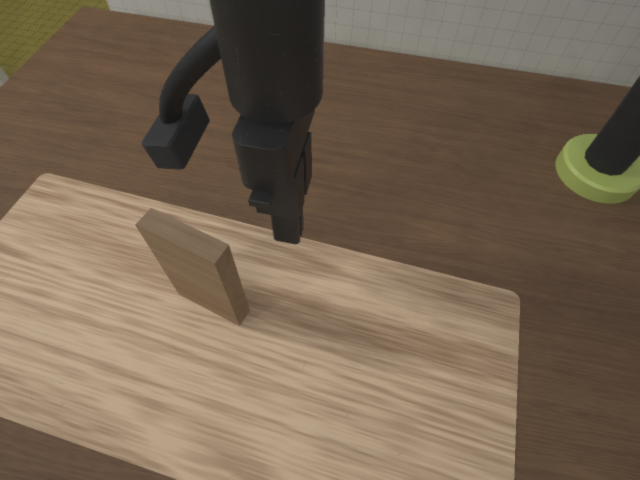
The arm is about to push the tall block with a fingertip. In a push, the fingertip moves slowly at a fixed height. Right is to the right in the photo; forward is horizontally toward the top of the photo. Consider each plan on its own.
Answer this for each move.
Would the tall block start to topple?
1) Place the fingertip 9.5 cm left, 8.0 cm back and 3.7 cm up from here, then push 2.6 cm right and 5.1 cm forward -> Yes.
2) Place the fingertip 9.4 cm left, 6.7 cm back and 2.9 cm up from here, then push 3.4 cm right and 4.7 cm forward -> Yes.
